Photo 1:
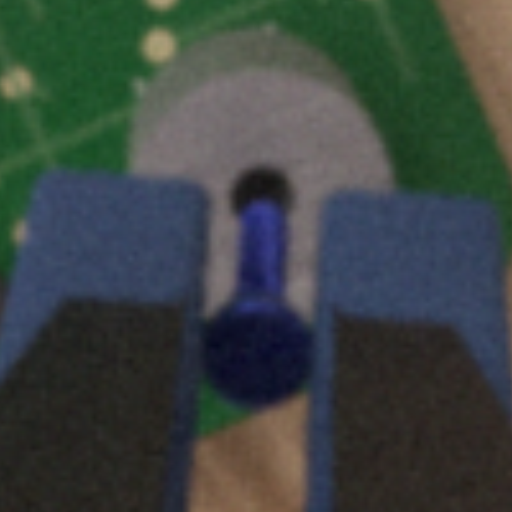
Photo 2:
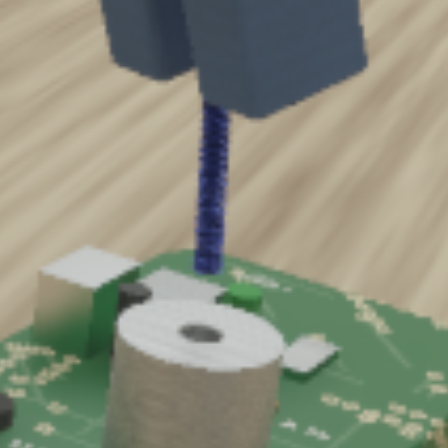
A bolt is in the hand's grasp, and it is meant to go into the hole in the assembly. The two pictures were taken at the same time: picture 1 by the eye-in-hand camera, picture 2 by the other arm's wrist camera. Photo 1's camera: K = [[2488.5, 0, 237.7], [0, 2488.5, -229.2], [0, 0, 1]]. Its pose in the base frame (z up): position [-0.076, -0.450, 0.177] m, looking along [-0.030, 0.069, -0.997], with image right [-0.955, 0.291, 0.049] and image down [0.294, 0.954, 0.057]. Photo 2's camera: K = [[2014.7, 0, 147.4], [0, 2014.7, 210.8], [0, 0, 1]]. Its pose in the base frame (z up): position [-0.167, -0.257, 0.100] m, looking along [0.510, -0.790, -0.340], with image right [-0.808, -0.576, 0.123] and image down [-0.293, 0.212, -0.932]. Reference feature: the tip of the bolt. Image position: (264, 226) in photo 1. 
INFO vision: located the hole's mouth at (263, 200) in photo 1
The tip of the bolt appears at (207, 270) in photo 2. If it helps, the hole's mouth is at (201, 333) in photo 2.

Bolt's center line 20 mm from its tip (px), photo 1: (257, 333)
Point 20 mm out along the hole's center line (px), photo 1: (284, 284)
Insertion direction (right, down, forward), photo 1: [-0.05, -0.06, 1.00]
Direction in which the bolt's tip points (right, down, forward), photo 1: [0.03, -0.10, 0.99]
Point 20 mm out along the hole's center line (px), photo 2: (229, 139)
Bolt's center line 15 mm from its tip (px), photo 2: (215, 120)
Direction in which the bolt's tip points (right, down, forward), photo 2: [-0.04, 0.95, 0.31]
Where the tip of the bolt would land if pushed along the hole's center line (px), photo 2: (198, 332)
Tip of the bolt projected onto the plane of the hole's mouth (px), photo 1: (258, 201)

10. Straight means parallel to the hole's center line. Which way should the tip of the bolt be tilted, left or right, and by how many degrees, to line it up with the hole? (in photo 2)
Left, 5 degrees

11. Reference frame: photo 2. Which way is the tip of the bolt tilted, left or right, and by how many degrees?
Right, 5 degrees

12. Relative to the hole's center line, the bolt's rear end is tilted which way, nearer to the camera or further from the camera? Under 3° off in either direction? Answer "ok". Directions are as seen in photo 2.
ok

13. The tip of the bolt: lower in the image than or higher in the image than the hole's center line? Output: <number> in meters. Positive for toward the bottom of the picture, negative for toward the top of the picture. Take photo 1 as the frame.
0.0000

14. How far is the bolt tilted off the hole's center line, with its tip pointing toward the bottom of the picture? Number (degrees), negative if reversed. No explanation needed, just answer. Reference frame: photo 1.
-2
